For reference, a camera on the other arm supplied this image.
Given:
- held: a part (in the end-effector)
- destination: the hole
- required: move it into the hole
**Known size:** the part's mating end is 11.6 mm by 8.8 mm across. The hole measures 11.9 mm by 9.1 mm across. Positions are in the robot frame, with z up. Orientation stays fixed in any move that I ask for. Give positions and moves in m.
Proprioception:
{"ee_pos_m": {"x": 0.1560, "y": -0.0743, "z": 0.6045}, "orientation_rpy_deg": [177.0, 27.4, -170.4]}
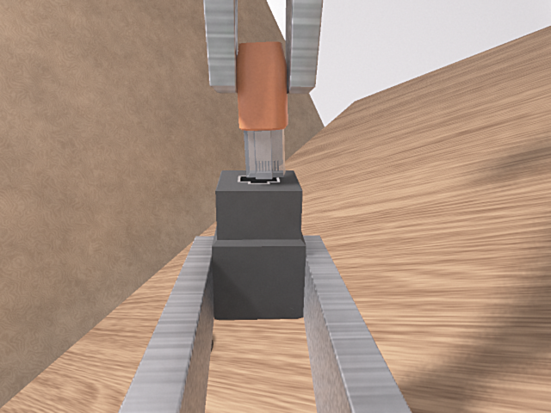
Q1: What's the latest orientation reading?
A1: [177.0, 27.4, -170.4]
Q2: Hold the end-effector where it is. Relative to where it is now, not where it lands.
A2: {"x": 0.0000, "y": 0.0000, "z": 0.0000}
